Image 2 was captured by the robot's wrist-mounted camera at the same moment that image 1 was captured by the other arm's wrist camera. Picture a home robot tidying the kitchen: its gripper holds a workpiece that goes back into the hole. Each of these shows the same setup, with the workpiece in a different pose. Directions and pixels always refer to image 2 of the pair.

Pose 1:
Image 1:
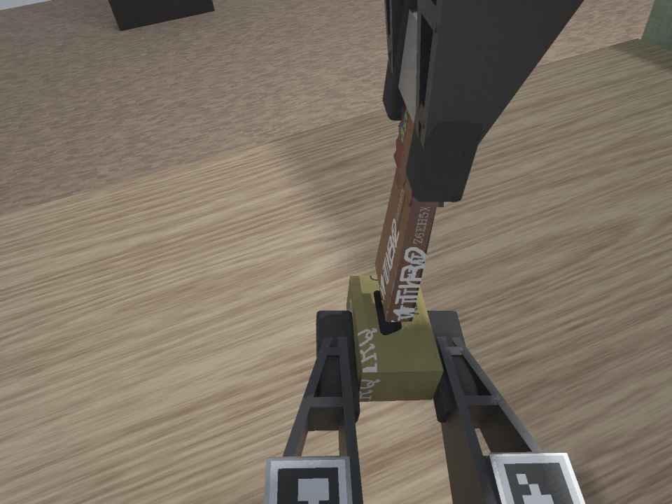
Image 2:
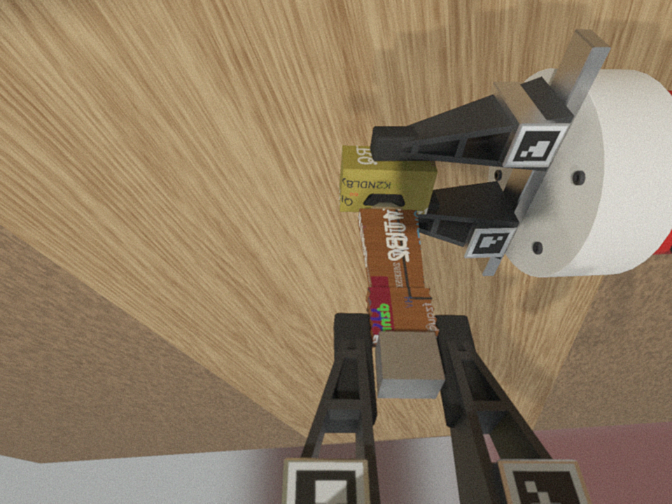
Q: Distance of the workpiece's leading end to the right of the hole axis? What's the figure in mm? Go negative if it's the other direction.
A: 0.0

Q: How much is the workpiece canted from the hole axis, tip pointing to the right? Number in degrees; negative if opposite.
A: 0
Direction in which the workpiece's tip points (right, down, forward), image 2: [-0.01, -0.74, 0.67]

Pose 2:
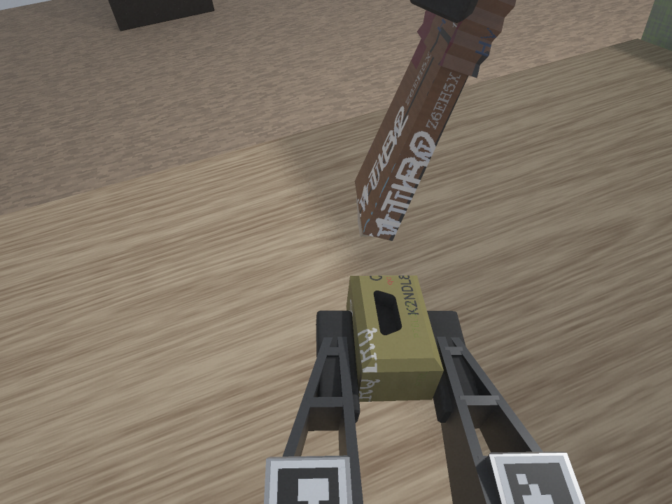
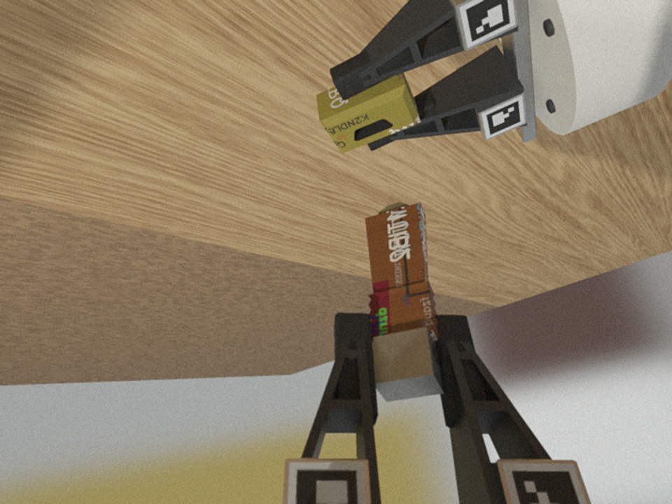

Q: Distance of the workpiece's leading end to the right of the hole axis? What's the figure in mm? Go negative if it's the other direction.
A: 2.1

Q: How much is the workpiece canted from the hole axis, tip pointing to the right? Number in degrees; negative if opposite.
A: 5
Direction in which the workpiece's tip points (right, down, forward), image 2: [0.04, -0.74, 0.68]

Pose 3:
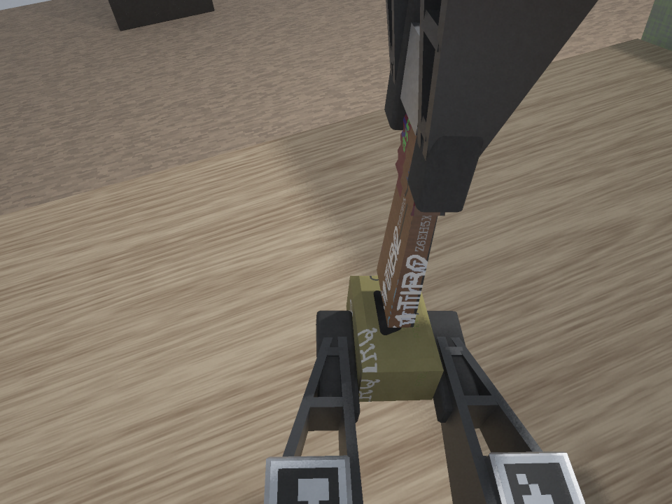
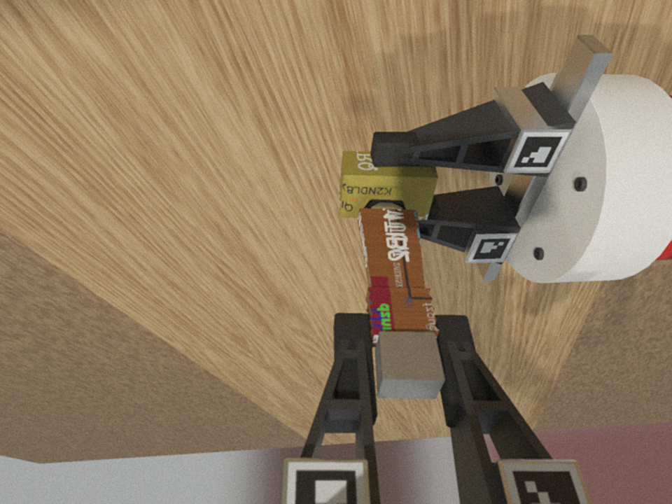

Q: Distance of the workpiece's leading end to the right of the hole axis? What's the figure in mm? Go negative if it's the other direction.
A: 0.2

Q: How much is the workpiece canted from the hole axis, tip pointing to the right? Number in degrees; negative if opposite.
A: 0
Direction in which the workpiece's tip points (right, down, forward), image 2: [-0.01, -0.74, 0.67]

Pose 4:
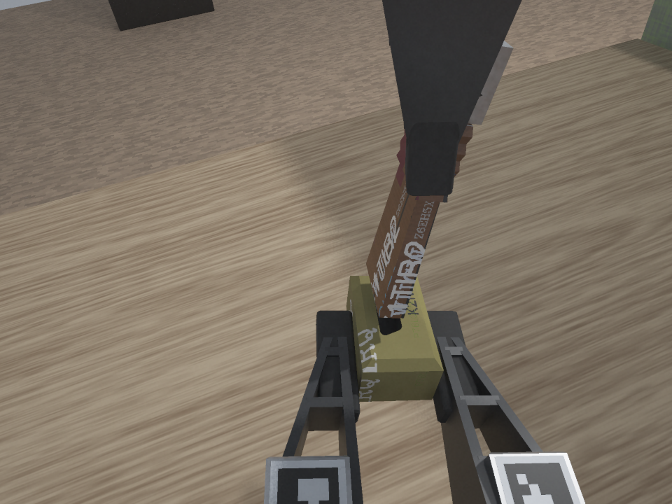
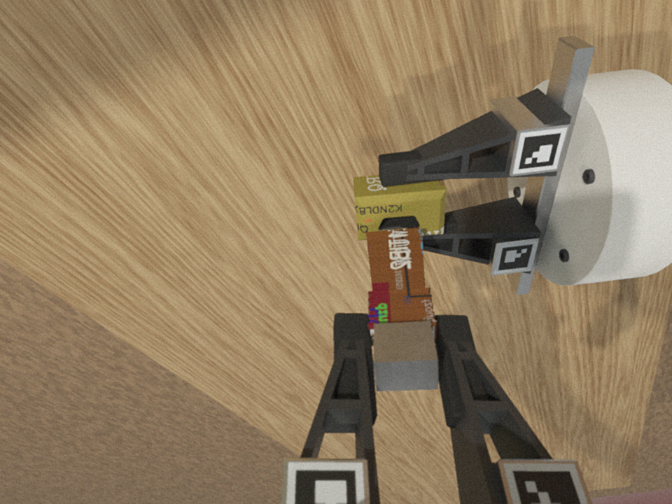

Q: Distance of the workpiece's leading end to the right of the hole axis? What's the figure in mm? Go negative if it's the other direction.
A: -2.4

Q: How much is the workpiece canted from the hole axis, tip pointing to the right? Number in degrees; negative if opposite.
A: 2
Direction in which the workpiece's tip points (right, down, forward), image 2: [0.06, -0.56, 0.82]
